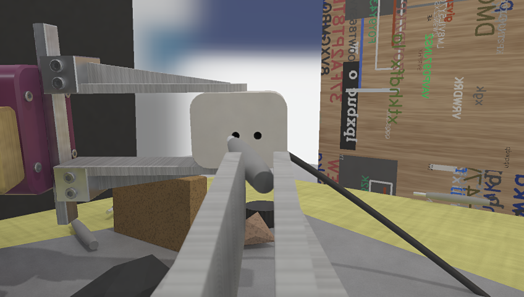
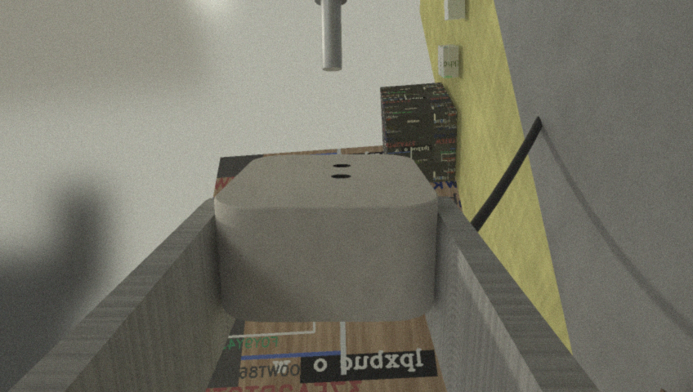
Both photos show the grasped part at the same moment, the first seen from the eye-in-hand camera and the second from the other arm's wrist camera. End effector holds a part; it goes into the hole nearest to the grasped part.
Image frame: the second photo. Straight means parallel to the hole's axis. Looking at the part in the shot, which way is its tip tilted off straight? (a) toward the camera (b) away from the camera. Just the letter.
a

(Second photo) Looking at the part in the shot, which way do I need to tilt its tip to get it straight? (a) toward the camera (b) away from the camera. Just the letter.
b
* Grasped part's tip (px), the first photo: [231, 139]
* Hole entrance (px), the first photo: [235, 135]
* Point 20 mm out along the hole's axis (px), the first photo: [230, 143]
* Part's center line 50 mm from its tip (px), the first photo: [252, 166]
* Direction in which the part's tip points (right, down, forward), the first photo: [-0.20, -0.18, 0.96]
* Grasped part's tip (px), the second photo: [332, 69]
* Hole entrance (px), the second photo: [341, 176]
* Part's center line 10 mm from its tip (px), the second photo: [330, 12]
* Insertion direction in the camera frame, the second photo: [0.01, 0.97, 0.25]
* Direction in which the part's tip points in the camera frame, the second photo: [0.02, 1.00, 0.03]
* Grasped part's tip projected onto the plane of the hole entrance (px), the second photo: [333, 176]
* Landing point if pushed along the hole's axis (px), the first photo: [235, 132]

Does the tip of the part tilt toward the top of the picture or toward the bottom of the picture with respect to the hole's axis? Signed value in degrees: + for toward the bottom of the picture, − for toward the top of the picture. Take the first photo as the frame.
0.8
